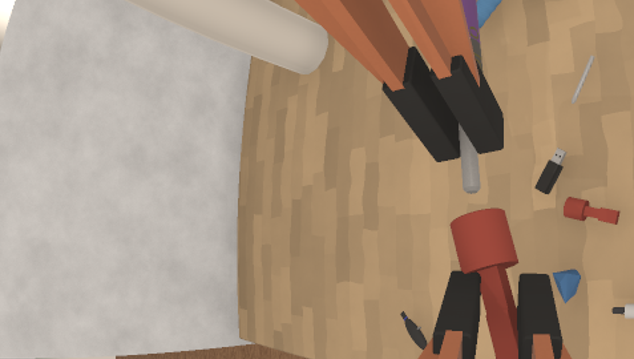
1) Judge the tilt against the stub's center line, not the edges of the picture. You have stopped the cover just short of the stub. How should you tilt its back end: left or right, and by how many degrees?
Left, 9°
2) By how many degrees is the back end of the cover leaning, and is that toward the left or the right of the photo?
9°, toward the right.
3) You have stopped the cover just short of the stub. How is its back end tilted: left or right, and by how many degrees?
Right, 9°
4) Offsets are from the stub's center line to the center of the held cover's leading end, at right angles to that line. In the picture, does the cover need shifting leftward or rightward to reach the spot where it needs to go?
It needs shifting leftward.
